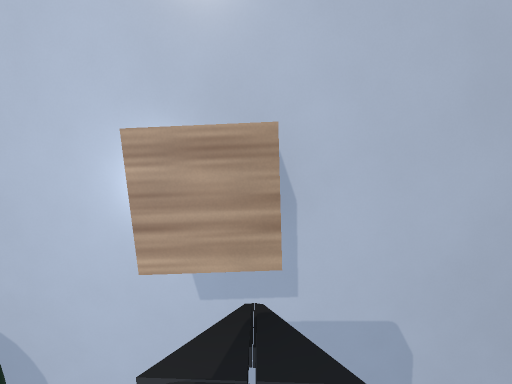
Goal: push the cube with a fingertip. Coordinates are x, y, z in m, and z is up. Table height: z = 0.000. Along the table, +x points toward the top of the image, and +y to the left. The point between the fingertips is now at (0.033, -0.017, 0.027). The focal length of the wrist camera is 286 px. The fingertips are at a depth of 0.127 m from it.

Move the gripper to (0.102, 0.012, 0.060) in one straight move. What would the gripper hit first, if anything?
The cube

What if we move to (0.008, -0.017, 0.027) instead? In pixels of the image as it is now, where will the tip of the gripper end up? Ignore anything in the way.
(254, 359)

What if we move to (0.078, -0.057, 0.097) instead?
(479, 319)
